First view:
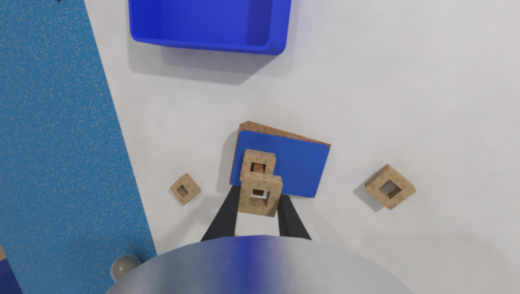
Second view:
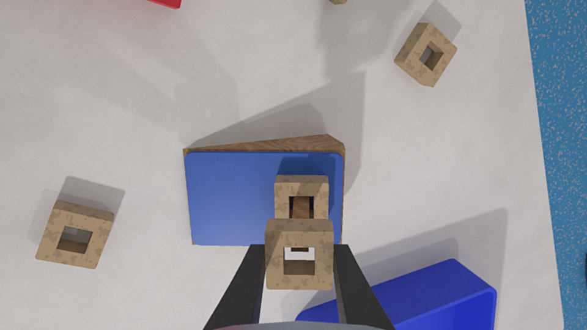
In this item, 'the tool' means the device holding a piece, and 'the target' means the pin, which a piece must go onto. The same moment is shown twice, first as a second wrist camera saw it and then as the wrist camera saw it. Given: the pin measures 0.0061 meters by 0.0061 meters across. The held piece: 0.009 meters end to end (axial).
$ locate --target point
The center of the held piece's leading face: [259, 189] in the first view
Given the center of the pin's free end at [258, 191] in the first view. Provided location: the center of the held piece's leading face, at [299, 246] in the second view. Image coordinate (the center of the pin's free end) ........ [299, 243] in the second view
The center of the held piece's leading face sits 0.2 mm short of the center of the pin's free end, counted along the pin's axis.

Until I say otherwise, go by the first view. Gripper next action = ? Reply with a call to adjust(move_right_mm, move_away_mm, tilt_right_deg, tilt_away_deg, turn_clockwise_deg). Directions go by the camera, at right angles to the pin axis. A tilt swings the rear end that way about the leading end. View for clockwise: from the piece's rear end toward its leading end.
adjust(-0.2, 1.0, 0, 0, 0)
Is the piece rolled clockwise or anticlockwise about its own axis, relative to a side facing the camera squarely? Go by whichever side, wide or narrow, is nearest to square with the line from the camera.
clockwise
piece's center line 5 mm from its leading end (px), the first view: [259, 194]
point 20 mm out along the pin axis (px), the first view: [259, 212]
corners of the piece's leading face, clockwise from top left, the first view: [243, 170], [281, 176], [273, 208], [237, 202]
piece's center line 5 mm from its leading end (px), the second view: [299, 255]
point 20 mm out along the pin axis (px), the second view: [298, 280]
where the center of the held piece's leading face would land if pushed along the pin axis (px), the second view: [299, 246]
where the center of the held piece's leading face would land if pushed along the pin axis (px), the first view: [259, 189]
